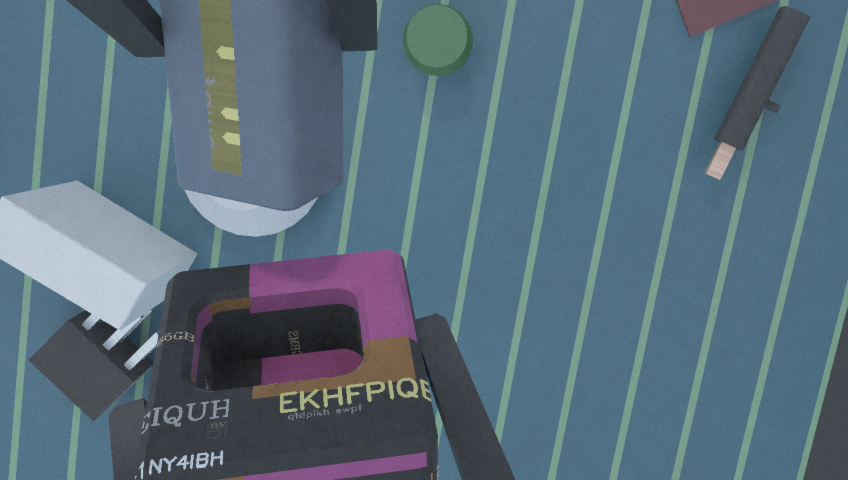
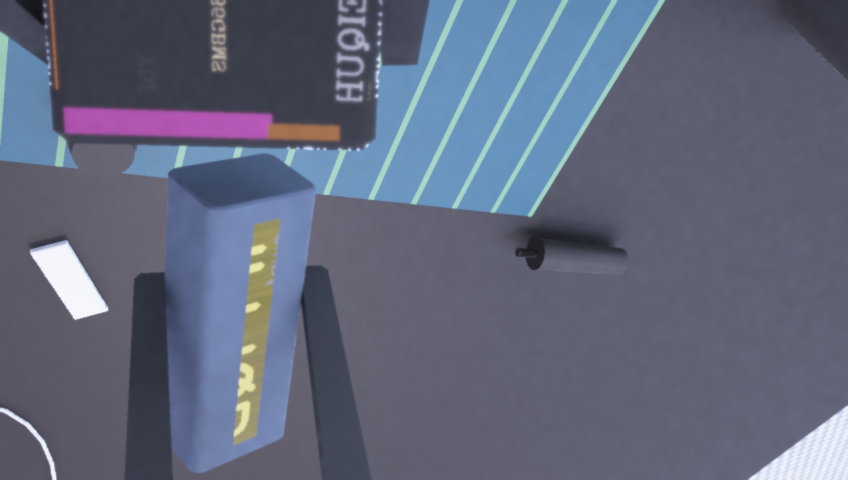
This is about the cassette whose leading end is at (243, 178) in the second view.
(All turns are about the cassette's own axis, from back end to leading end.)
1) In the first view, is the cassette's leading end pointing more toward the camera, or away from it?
Away
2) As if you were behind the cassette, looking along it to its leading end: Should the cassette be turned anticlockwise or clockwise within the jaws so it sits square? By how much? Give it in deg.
Anticlockwise, 26°
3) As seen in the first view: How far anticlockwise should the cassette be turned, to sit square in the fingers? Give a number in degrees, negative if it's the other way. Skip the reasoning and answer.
26
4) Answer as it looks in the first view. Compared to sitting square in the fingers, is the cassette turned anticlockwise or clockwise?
Clockwise
